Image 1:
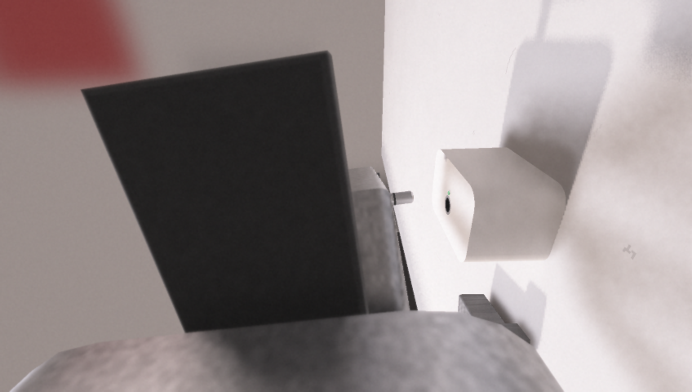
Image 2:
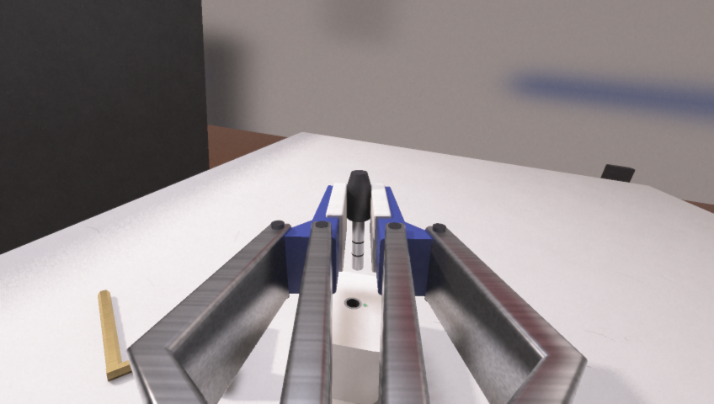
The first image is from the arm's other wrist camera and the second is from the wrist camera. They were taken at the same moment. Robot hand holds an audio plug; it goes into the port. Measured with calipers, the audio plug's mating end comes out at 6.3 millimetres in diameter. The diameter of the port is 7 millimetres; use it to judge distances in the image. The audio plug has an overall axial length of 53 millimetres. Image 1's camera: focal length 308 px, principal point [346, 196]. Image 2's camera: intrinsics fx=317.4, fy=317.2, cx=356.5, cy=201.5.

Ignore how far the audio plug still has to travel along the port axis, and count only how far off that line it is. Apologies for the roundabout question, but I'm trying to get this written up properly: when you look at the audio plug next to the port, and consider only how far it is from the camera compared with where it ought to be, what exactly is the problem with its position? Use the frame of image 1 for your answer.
It's too far from the camera
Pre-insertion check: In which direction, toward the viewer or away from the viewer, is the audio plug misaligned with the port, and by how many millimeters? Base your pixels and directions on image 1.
Away from the viewer, 10 mm
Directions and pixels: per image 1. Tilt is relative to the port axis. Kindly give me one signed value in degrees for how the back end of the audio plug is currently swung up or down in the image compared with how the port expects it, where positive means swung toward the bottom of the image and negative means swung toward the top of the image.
+6°
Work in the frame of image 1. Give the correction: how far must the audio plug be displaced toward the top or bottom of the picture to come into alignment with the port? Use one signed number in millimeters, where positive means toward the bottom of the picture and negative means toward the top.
+5 mm
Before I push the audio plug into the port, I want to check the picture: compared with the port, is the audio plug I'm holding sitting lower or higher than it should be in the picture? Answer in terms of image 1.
higher
